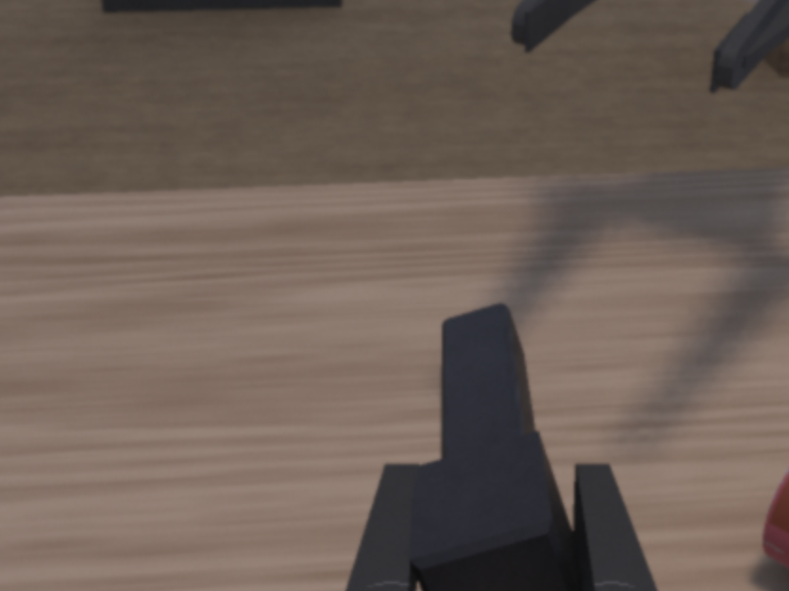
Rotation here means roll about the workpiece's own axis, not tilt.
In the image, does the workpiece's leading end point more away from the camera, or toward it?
away

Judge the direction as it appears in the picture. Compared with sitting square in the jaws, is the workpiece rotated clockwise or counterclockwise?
counterclockwise
